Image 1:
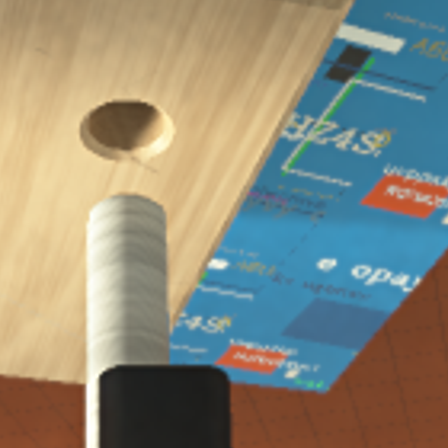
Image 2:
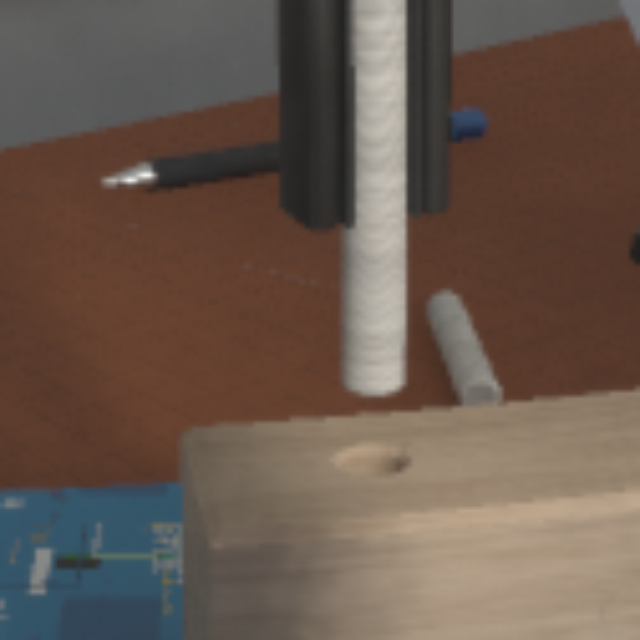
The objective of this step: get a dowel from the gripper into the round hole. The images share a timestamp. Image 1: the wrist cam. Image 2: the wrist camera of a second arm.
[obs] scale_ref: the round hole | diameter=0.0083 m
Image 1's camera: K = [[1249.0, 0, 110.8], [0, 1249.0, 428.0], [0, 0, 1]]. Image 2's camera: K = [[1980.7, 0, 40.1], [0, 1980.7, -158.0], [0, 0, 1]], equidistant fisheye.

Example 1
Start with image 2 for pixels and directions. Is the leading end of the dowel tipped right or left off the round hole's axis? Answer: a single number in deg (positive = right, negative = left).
0

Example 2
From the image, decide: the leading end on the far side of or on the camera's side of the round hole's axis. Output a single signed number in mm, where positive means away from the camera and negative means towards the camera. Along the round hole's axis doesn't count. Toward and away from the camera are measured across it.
+0.1
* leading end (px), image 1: (127, 211)
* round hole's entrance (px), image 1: (126, 131)
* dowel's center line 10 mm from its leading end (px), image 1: (128, 294)
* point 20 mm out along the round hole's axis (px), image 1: (127, 293)
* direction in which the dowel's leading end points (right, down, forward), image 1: [0.00, -0.90, 0.43]
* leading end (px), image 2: (373, 388)
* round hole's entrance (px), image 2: (372, 460)
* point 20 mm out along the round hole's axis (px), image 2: (374, 316)
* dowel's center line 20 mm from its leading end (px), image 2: (374, 240)
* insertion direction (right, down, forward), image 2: [0.04, 0.99, 0.11]
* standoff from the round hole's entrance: 10.1 mm
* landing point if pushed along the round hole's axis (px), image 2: (372, 460)
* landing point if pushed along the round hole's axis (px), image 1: (127, 131)
